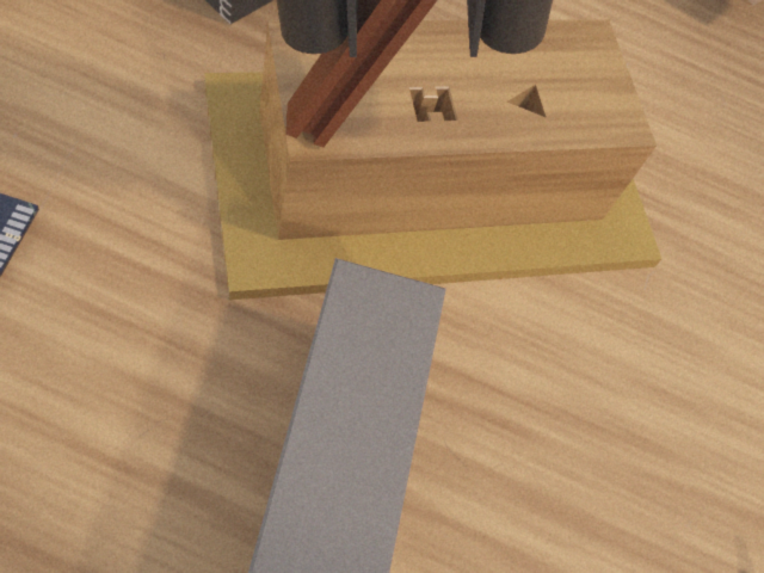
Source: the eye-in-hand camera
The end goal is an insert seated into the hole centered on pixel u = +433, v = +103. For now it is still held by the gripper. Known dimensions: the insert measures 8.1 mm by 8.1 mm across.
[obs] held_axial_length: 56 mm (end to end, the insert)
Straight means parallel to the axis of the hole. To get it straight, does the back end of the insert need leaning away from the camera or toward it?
Toward the camera

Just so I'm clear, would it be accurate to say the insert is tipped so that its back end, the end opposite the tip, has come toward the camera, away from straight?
No

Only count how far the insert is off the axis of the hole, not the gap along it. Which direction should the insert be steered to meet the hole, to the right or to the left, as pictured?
It should be steered to the right.

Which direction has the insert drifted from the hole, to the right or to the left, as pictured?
It has drifted to the left.

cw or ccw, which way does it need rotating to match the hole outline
ccw

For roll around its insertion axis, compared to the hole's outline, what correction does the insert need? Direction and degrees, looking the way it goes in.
Counterclockwise 10°

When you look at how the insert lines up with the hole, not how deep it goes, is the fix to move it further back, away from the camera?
Yes

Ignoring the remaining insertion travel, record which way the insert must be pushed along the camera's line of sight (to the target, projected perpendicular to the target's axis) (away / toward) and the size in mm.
Away, 15.9 mm

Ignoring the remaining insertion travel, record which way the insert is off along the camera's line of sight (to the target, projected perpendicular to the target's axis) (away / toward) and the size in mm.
Toward, 15.9 mm

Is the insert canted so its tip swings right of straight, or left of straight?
Left
